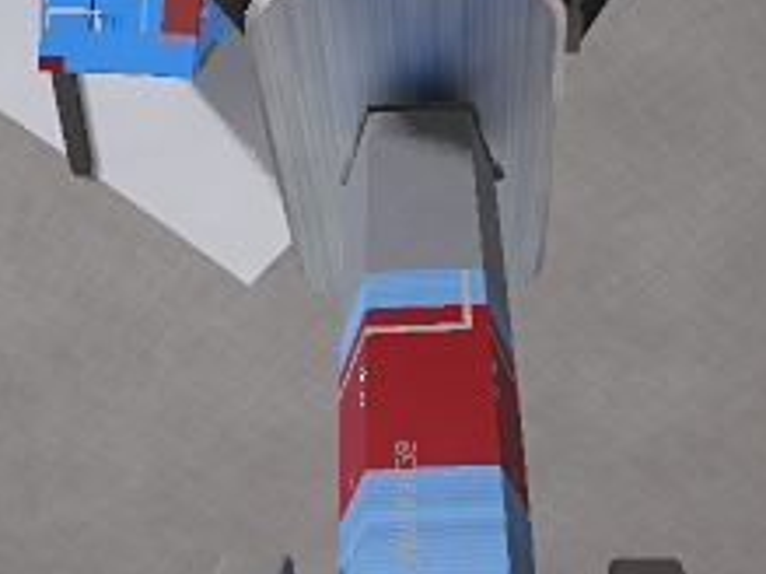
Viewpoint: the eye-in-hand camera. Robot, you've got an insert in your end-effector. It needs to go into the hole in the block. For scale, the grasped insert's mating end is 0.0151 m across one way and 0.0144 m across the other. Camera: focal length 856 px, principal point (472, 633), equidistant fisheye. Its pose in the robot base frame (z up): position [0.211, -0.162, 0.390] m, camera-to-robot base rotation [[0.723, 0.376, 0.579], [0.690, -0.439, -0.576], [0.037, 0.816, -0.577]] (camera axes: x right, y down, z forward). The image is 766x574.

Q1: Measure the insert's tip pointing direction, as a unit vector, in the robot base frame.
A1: [-0.23, 0.20, -0.95]
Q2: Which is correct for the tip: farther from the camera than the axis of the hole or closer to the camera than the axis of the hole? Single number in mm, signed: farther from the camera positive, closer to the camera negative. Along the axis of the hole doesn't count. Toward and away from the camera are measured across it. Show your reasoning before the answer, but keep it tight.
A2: Tip at (419, 155), hole at (421, 158)
Gap along the axis ≈ 2.4 mm
Pushed straight in, it lands at (420, 141)
Its miss has a component of 17.5 px closer to the camera
Scale that way ≈ 7.19 px/mm
Offset = 17.5 / 7.19 = 2.4 mm
Answer: -2.4
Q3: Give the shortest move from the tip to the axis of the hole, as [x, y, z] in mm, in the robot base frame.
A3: [1.6, -1.7, -0.7]
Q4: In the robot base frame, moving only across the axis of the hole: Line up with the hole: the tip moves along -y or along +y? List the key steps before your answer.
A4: Move right ≈ 0.2 mm, along [0.76, 0.65, 0.00]
Move farther from the camera ≈ 2.4 mm, along [0.62, -0.73, -0.28]
y: 0.2 × 0.65 + 2.4 × -0.73 = -1.6 mm
Answer: -y
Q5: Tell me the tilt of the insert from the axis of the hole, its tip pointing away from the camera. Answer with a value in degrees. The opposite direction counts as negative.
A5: -1
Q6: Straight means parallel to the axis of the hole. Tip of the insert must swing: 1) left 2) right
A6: 2
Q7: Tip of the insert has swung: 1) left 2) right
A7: 1
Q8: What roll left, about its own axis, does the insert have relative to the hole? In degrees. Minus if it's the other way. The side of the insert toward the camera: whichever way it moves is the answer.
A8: -1
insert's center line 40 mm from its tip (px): (434, 504)
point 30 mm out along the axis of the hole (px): (416, 384)
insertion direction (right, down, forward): [-0.02, -0.95, 0.32]
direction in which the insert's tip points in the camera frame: [-0.06, -0.95, 0.30]
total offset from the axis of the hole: 2.4 mm
